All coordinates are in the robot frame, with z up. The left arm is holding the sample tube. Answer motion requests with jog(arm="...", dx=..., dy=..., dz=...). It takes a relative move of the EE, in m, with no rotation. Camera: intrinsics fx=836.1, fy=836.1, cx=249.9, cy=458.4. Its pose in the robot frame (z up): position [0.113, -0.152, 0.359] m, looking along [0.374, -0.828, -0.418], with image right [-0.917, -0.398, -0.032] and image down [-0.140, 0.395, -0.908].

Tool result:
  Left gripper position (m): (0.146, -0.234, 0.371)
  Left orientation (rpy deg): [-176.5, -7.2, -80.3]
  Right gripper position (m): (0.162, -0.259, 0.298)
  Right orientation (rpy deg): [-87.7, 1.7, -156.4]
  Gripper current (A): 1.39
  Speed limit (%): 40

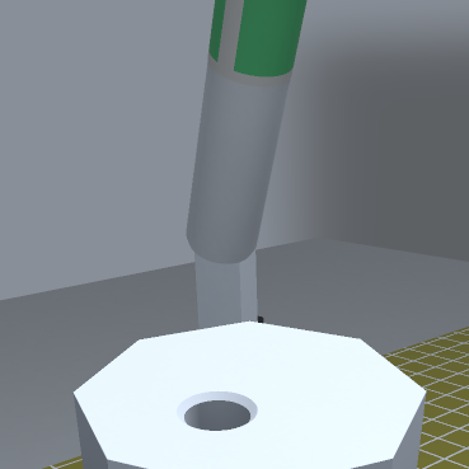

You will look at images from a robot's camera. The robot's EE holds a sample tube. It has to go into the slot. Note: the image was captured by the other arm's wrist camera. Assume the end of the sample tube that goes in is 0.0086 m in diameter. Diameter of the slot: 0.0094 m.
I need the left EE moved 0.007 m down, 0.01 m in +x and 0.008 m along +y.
jog(arm="left", dx=0.010, dy=0.008, dz=-0.007)
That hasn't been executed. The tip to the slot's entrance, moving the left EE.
jog(arm="left", dx=0.004, dy=-0.005, dz=-0.024)
